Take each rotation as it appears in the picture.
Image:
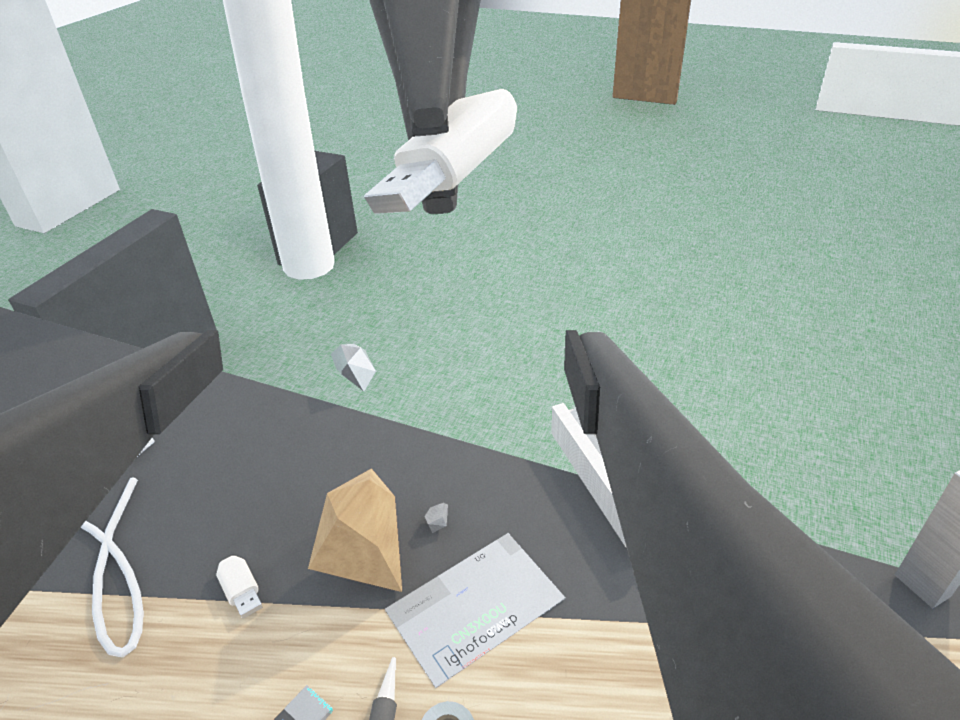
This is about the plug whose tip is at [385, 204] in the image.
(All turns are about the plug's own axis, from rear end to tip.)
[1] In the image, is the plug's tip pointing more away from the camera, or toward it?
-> toward
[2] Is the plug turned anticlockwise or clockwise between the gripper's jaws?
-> anticlockwise
